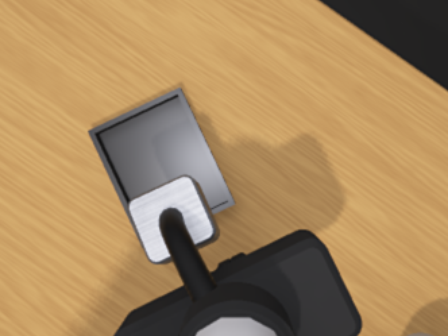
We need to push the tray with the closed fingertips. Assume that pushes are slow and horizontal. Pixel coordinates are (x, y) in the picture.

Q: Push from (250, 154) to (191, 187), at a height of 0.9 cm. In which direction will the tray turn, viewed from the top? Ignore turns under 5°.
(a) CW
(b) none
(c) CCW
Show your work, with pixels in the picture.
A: In the picture, it goes mostly left.
The center of mass is at (163, 167).
The push's line passes below the center of mass.
Pushing left, below the center of mass, turns it clockwise.
Answer: a
